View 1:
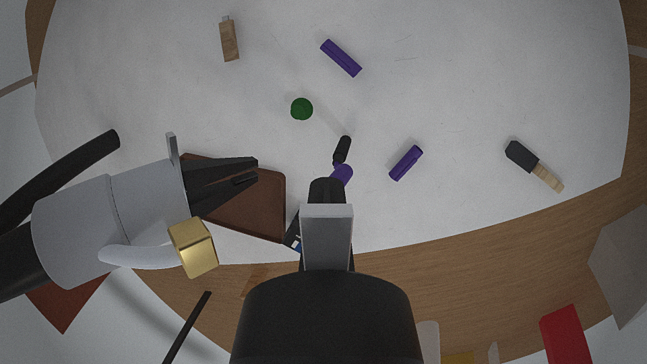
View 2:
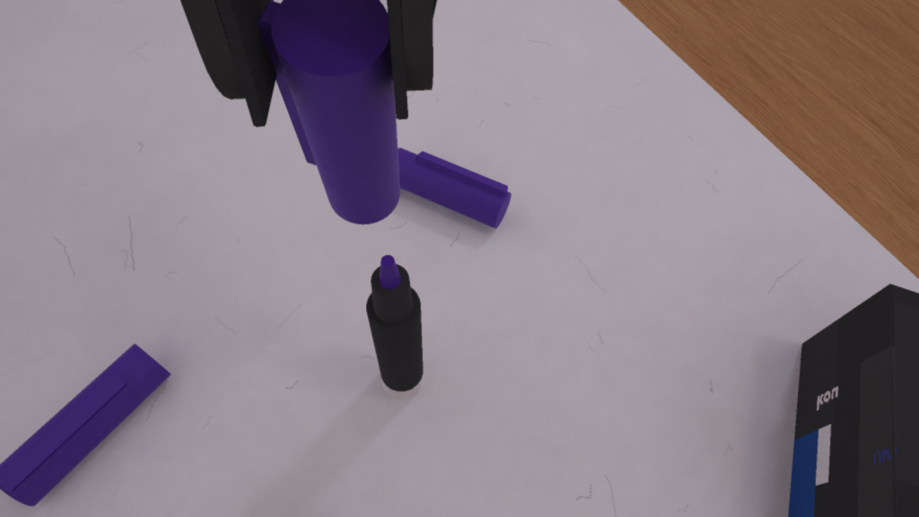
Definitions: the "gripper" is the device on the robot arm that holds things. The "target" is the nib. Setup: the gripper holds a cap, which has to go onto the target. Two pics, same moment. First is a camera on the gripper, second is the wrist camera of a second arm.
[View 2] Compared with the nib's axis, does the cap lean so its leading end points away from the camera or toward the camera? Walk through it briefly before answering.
If it were straight, the cap would be seen about 38° from end-on
It's seen about 26° from end-on
Its back end leans 38 - 26 = 12° toward the camera, so its leading end points away from the camera
Answer: away

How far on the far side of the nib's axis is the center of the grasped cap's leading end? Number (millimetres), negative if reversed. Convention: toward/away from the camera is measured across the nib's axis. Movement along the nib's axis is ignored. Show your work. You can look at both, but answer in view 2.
View 2: leading end at (364, 191), nib at (387, 260)
View 1: leading end at (345, 171), nib at (335, 167)
Let g be the gap along the axis, d the offset away from view 2's camera, and s the offset to the right in view 2
s ≈ -2.6 mm
In view 2 it looks 14.2 mm out along the axis: 0.52 g + 0.86 d + 0.02 s = 14.2
In view 1 it looks -0.4 mm out along the axis: 0.49 g - 0.34 d + 0.8 s = -0.4
Solving: g = 10.5 mm, d = 10.2 mm
Answer: 10.2

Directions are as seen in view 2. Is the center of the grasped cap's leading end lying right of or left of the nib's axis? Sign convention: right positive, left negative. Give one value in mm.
-2.6
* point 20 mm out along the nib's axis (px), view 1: (330, 179)
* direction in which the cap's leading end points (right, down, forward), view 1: [0.41, -0.47, 0.78]
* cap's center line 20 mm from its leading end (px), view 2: (354, 139)
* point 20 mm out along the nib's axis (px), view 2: (380, 202)
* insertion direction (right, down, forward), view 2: [-0.04, 0.52, 0.85]
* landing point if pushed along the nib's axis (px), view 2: (369, 222)
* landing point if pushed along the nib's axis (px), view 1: (346, 165)
